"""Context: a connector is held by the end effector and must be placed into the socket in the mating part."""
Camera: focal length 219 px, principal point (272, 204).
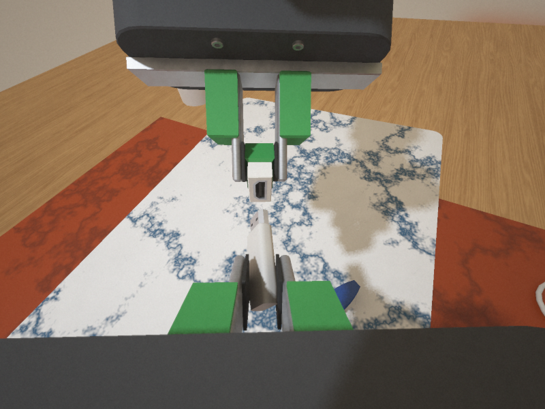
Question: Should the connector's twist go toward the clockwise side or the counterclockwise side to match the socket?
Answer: counterclockwise
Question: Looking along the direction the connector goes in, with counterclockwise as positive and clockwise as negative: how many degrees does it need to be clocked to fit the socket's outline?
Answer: 26.2°
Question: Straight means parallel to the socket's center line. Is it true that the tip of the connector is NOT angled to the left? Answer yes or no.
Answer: no
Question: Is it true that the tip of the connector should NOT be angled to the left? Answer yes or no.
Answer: yes
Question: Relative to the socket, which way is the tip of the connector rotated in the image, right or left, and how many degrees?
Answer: Left, 2.8 degrees
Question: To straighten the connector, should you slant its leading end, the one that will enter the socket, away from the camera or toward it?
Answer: toward
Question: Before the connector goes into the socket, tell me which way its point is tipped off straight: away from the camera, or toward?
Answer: Away
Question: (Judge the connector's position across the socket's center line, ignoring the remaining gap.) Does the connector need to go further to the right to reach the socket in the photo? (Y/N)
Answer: Y
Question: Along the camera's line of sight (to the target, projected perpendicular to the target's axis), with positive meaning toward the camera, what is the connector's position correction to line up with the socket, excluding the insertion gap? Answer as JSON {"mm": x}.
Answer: {"mm": 8.4}
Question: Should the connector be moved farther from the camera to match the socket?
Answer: No
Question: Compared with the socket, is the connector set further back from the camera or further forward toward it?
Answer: Further back
